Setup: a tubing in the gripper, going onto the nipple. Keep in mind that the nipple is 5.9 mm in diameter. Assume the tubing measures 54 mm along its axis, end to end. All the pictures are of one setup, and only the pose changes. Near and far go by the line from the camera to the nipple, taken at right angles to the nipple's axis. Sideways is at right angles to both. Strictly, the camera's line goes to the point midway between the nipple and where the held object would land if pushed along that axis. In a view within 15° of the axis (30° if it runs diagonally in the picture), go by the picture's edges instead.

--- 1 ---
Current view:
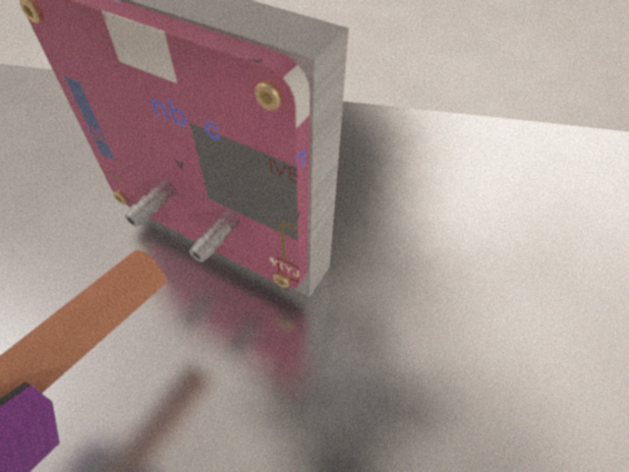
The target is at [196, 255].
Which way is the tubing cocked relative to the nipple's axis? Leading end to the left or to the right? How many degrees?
5.6° right

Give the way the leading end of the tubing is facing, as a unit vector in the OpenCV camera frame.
[0.55, -0.58, 0.60]

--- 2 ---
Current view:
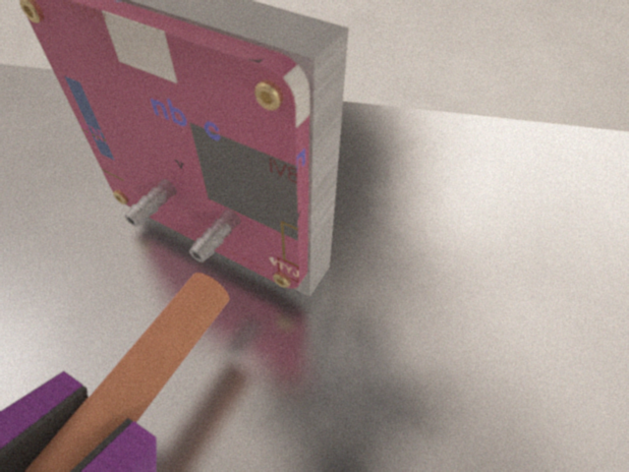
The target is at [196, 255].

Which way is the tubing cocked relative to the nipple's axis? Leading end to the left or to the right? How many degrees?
1.3° left

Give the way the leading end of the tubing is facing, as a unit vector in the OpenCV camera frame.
[0.47, -0.67, 0.57]

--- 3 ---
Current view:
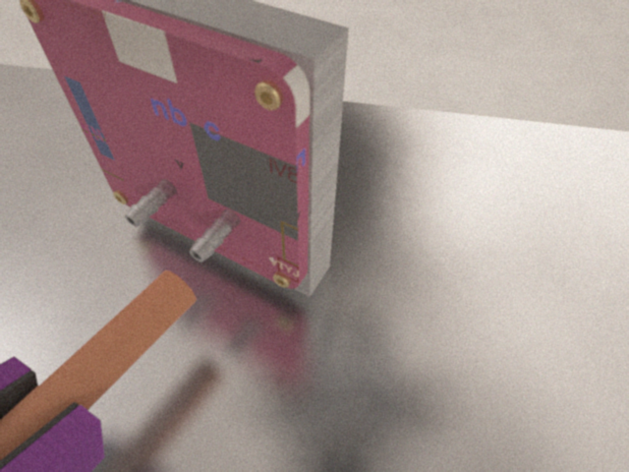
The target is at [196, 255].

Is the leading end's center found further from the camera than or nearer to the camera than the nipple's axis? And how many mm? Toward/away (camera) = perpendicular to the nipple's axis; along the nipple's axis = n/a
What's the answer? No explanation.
5.0 mm further

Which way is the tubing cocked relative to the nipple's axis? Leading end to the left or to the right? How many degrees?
4.2° right

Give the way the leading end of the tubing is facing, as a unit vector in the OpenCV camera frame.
[0.57, -0.63, 0.54]

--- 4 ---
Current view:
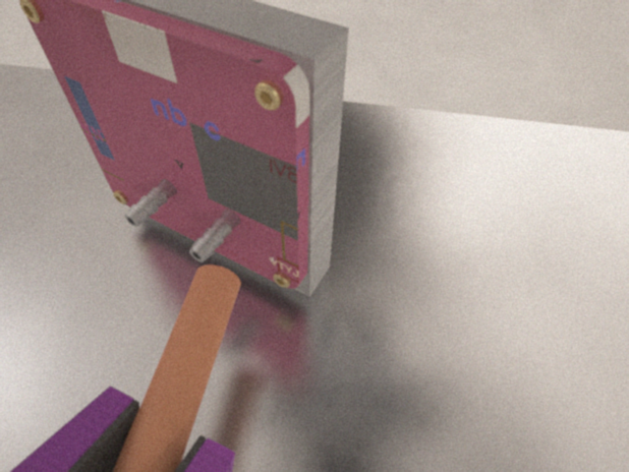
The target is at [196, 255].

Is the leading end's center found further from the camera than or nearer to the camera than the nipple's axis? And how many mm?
4.9 mm nearer

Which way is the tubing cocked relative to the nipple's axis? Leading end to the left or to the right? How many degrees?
17.1° left

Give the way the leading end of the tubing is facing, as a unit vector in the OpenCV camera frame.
[0.18, -0.76, 0.63]

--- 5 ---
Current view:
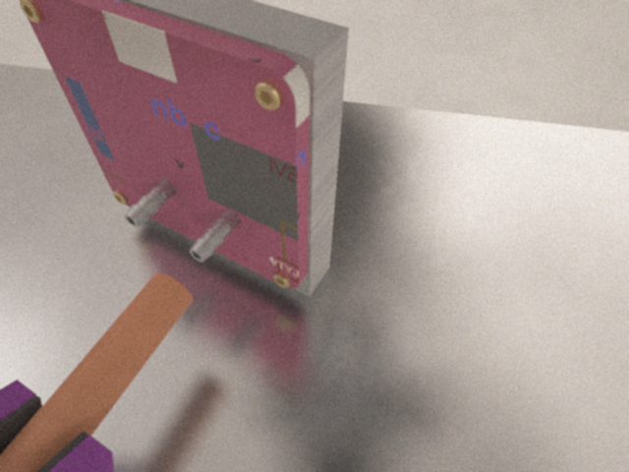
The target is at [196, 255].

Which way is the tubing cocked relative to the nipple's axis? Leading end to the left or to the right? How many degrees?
3.6° left

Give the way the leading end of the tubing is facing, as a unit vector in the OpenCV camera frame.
[0.43, -0.69, 0.58]

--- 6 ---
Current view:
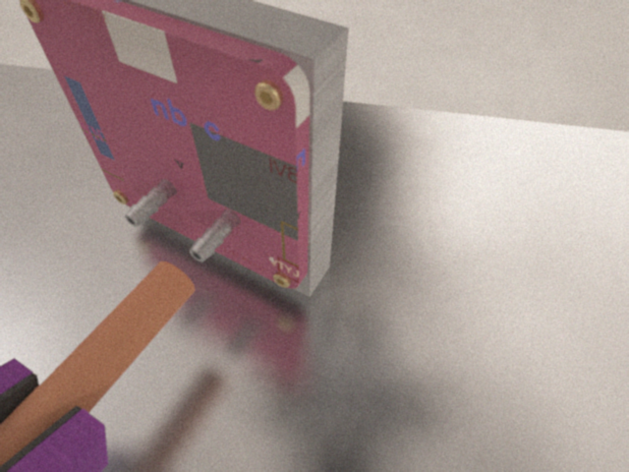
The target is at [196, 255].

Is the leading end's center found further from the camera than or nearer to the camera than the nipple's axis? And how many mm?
0.0 mm

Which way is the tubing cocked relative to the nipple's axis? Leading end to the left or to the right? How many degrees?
0.0°

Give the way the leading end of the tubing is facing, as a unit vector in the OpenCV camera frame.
[0.50, -0.66, 0.56]

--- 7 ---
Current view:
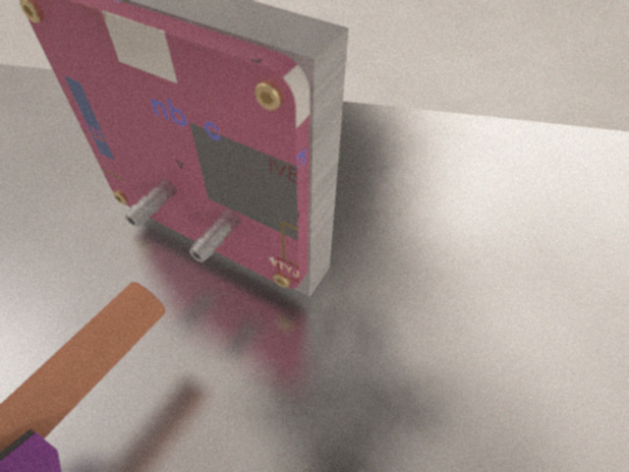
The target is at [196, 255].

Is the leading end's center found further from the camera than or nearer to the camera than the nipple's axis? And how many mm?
2.9 mm further

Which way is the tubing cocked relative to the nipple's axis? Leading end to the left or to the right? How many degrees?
2.5° right

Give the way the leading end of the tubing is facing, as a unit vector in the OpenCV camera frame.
[0.54, -0.64, 0.54]

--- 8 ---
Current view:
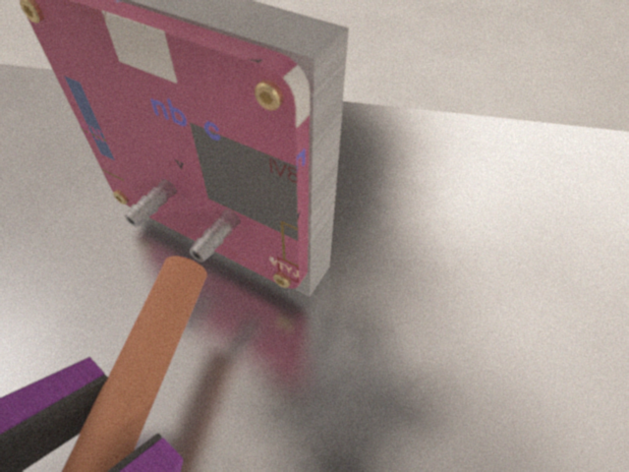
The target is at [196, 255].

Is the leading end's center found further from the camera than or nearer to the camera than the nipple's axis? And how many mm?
2.9 mm further

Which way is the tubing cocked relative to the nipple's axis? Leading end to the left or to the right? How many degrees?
16.7° left

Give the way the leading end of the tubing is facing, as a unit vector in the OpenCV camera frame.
[0.22, -0.79, 0.57]
